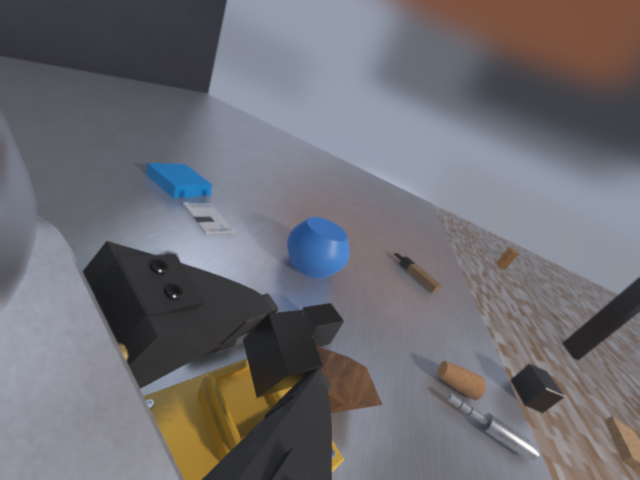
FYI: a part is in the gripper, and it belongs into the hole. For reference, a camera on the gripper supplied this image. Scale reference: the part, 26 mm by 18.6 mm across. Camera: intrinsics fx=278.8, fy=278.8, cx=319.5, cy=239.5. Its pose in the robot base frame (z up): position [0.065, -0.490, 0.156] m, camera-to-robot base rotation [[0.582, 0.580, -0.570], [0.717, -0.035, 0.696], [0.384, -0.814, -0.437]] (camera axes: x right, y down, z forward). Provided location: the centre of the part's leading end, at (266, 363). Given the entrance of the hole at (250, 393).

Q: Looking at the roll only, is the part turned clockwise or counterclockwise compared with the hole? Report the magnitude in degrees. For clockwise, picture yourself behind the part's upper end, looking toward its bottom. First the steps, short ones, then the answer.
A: Across its bottom, its midline runs from (259, 337) to (274, 392)
Matched to the hole, that would run from (257, 337) to (277, 391)
So it's rolled about 6° clockwise
So: 6° clockwise
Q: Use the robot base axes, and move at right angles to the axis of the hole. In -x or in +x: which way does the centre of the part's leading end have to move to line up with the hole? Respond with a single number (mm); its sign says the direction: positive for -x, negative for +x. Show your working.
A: Move right ≈ -1.0 mm, along [0.79, 0.62, 0.00]
Move away from the camera ≈ -6.7 mm, along [-0.62, 0.79, 0.00]
x: -1.0 × 0.79 + -6.7 × -0.62 = 3.4 mm
So: -3.4
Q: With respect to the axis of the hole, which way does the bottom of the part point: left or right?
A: Left
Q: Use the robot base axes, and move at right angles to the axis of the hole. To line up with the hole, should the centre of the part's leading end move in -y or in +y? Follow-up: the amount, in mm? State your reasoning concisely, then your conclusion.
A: Move right ≈ -1.0 mm, along [0.79, 0.62, 0.00]
Move away from the camera ≈ -6.7 mm, along [-0.62, 0.79, 0.00]
y: -1.0 × 0.62 + -6.7 × 0.79 = -5.9 mm
So: 5.9 mm -y
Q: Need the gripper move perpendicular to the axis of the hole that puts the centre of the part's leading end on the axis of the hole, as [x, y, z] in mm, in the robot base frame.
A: [3.4, -5.8, 0.0]
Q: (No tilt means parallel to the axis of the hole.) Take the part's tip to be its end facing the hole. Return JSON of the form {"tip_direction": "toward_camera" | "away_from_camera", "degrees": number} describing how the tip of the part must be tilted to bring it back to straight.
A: {"tip_direction": "toward_camera", "degrees": 8}
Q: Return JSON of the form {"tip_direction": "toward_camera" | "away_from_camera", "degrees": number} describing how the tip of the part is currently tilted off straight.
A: {"tip_direction": "away_from_camera", "degrees": 8}
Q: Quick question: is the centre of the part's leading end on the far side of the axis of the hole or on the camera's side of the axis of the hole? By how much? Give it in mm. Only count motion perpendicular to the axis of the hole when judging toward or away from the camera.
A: 6.7 mm to the far side
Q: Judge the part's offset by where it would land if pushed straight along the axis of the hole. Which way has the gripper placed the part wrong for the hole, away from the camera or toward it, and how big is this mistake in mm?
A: Away from the camera, 6.7 mm.
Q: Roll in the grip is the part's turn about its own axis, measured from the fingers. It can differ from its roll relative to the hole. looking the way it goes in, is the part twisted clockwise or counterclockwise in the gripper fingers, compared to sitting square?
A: clockwise
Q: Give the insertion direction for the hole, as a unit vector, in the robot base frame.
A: [0.00, 0.00, -1.00]
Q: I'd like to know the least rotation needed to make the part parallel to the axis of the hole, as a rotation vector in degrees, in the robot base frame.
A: [3, -16, 0]
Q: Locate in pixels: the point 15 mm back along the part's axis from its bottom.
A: (282, 350)
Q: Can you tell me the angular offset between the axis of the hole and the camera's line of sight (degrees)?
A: 33
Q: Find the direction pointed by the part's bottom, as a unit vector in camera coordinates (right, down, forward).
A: [-0.56, 0.63, 0.54]
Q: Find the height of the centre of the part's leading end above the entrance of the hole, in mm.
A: 15.4
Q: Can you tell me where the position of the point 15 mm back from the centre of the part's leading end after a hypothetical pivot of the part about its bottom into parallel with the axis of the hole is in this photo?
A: (277, 342)
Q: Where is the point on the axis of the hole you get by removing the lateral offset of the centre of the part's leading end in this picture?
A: (259, 374)
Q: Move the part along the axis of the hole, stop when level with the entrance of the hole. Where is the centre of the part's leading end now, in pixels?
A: (257, 382)
